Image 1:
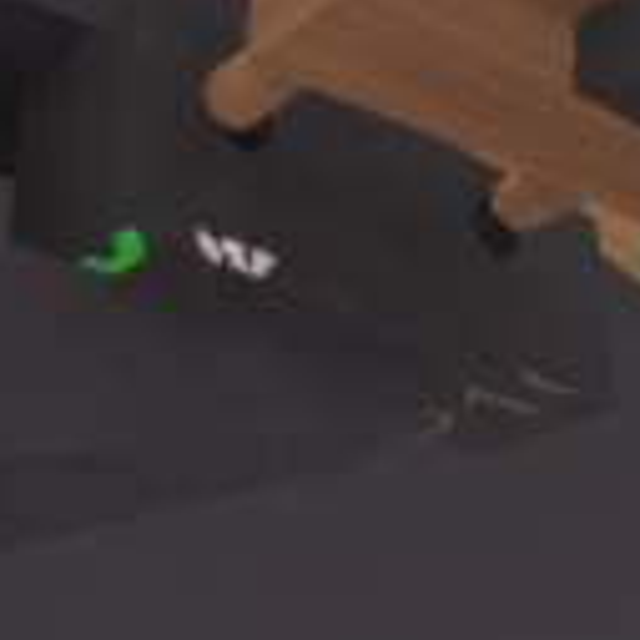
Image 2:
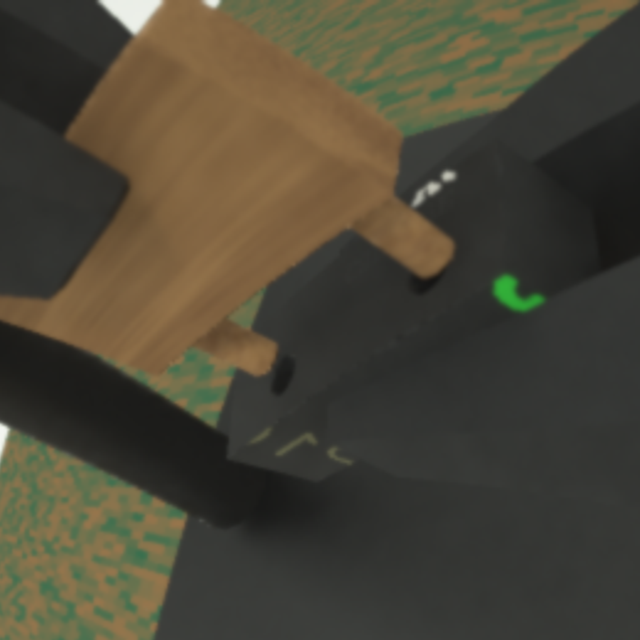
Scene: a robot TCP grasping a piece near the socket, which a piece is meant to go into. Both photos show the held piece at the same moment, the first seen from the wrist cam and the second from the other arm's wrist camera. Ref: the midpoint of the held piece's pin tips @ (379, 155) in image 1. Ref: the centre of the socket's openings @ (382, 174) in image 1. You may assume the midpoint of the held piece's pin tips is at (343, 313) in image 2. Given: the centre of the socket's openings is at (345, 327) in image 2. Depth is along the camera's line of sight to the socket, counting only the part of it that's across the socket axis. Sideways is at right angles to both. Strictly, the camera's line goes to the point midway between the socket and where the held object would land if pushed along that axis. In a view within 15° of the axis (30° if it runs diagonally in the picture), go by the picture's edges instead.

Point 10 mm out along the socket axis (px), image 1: (466, 128)
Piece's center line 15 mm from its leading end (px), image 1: (498, 89)
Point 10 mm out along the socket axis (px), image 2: (277, 300)
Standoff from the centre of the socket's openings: 2 mm
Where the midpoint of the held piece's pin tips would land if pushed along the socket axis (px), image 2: (356, 319)
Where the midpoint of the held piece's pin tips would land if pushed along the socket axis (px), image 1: (363, 165)

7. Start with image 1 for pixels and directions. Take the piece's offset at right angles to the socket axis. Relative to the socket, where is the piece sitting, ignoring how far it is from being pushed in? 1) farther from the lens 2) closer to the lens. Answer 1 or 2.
2

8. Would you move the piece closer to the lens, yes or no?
No

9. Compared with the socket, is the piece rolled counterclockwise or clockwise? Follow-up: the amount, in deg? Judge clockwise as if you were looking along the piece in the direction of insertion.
0.1° clockwise

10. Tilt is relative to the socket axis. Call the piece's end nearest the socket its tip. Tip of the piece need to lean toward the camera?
Yes

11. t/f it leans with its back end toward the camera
true
